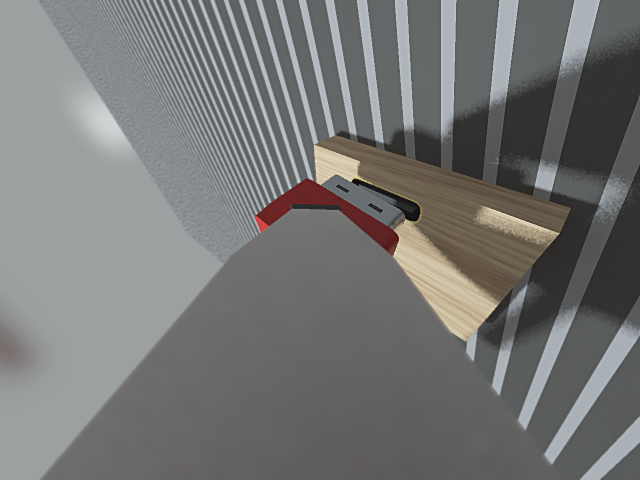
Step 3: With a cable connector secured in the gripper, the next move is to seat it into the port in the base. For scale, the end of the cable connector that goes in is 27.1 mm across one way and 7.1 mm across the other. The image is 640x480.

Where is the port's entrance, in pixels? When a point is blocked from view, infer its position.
(382, 198)
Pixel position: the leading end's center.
(366, 199)
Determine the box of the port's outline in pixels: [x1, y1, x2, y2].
[351, 178, 420, 221]
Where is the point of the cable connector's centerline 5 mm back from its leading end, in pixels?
(355, 208)
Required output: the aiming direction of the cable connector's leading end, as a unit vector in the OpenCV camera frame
[0.69, -0.60, 0.40]
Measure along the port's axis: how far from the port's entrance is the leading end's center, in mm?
10.0 mm
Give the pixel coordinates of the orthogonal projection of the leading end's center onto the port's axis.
(364, 212)
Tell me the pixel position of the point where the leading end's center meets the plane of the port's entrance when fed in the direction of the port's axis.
(384, 185)
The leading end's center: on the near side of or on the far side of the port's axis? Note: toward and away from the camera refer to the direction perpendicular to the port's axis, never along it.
Near side
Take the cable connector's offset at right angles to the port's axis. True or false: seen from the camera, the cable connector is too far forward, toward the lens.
True
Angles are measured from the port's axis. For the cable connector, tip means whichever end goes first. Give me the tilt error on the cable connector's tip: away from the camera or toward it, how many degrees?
Toward the camera, 5°
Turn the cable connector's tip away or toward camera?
away
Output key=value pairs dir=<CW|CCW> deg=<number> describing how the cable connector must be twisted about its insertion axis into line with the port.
dir=CCW deg=7
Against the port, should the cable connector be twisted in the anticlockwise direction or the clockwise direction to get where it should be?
anticlockwise
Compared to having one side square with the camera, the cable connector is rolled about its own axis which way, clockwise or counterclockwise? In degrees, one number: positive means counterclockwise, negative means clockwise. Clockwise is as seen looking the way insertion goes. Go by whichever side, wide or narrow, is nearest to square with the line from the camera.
29
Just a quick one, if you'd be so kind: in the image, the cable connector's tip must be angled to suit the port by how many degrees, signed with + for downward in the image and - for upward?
+4°
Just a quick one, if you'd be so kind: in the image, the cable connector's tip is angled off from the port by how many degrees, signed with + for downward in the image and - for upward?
-4°
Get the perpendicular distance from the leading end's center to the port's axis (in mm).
5.1 mm
